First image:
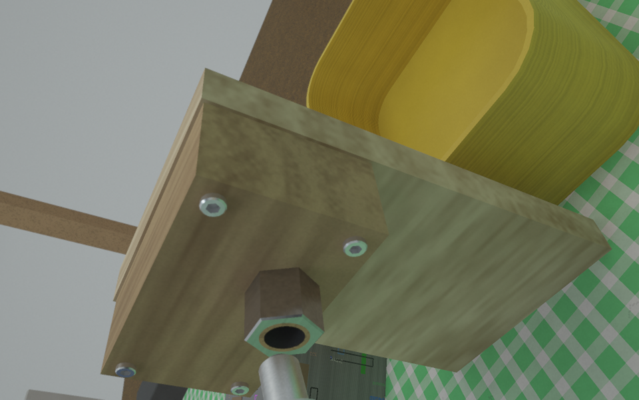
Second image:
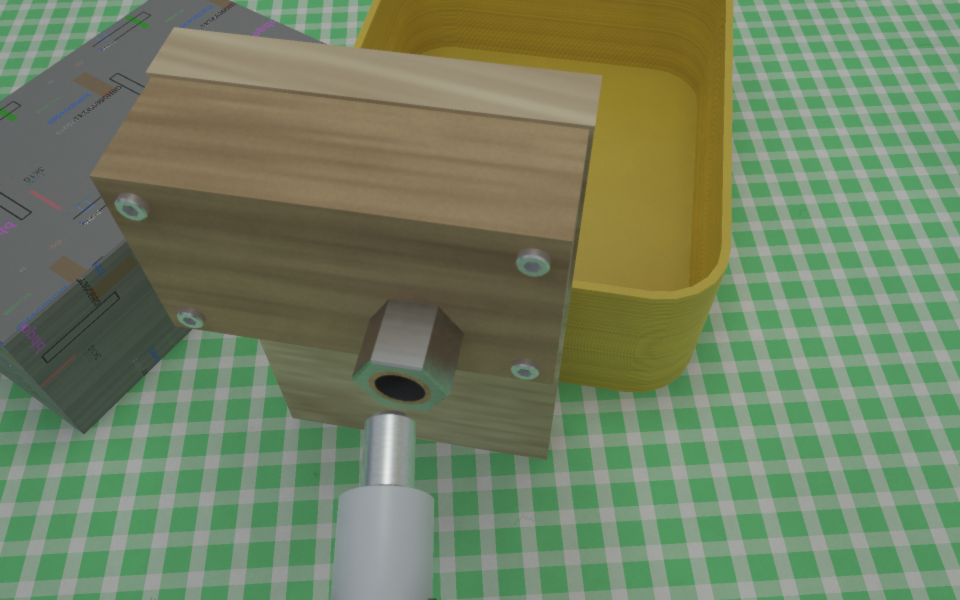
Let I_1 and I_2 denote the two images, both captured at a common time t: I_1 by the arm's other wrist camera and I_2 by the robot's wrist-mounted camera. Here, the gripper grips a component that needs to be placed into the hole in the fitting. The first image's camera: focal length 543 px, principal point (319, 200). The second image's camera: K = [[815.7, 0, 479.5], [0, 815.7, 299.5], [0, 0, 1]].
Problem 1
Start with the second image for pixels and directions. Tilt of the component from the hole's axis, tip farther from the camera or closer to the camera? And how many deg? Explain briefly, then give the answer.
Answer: If it were straight, the component would be seen about 65° from end-on
It's seen about 67° from end-on
Its back end leans 67 - 65 = 2° farther from the camera, so its tip points closer to the camera
So: Closer, 2°

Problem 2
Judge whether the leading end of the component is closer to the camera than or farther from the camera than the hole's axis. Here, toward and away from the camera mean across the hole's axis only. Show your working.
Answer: The second image: tip at (390, 417), hole at (399, 388)
The first image: tip at (278, 363), hole at (284, 337)
Let g be the gap along the axis, d the offset away from the second image's camera, and s the offset to the right in the second image
s ≈ -0.2 mm
In the second image it looks 5.0 mm out along the axis: 0.89 g + 0.46 d = 5.0
In the first image it looks -1.6 mm across the axis (right is positive): 0.78 d + 0.63 s = -1.6
Solving: g = 6.6 mm, d = -1.9 mm
So: Closer

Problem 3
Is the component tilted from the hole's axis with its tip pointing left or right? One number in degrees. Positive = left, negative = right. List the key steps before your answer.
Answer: Tip at (390, 417)
20 mm back along its center line: (384, 539)
If it were straight, that would be at (359, 534)
The difference has a component of 26.2 px right
At about 6.57 px/mm, that's 26.2 / 6.57 = 4.0 mm
Its back end leans asin(4.0 / 20) = 12° that way, so its tip points left
So: 12
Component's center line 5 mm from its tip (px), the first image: (282, 383)
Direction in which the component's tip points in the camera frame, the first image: [-0.24, -0.57, 0.79]
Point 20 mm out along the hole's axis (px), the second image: (370, 497)
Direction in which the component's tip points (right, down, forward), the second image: [-0.01, -0.86, 0.52]
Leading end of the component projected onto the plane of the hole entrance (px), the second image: (400, 383)
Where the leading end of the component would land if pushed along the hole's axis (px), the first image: (277, 335)
